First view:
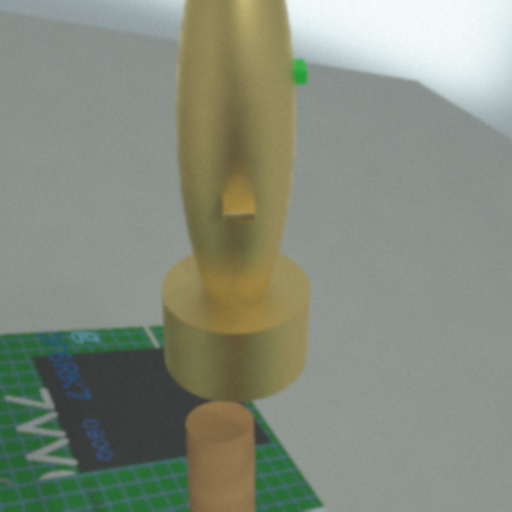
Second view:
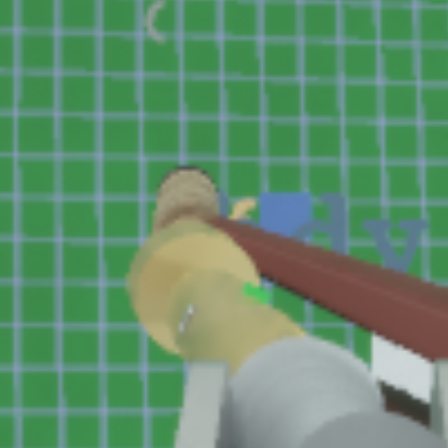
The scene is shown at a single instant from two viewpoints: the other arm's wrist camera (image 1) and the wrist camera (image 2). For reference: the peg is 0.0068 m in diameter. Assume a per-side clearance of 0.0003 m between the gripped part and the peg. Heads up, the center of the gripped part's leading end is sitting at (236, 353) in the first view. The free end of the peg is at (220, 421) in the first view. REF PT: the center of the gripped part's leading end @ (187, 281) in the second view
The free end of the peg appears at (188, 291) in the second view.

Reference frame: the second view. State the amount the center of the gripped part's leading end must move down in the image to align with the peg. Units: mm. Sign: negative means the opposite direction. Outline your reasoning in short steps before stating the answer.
Leading end at (187, 281), peg at (188, 291)
Gap along the axis ≈ 6.9 mm
Pushed straight on, it lands at (187, 274)
Its miss has a component of 17.0 px up in the image
Scale that way ≈ 8.39 px/mm
Offset = 17.0 / 8.39 = 2.0 mm
Answer: 2.0

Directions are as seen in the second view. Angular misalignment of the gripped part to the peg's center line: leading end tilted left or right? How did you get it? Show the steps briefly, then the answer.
Leading end at (187, 281)
50 mm back along its center line: (269, 389)
If it were straight, that would be at (189, 355)
The difference has a component of 80.0 px right
At about 11.28 px/mm, that's 80.0 / 11.28 = 7.1 mm
Its rear end leans asin(7.1 / 50) = 8° that way, so its leading end points left
Answer: left

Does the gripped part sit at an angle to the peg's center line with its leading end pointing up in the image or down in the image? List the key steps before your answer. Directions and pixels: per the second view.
Leading end at (187, 281)
50 mm back along its center line: (269, 389)
If it were straight, that would be at (189, 355)
The difference has a component of 35.5 px down in the image
At about 11.08 px/mm, that's 35.5 / 11.08 = 3.2 mm
Its rear end leans asin(3.2 / 50) = 4° that way, so its leading end points up in the image
Answer: up
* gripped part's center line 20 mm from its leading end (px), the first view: (236, 174)
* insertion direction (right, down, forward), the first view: [0.00, 0.95, 0.30]
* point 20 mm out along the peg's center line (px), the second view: (189, 316)
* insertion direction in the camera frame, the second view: [-0.08, -0.05, 1.00]
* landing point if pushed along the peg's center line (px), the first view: (237, 414)

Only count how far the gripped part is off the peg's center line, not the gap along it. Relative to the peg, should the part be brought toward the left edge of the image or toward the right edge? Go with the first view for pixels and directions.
It should be brought toward the left edge.

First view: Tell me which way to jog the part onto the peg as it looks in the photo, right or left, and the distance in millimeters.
Left, 1.7 millimeters
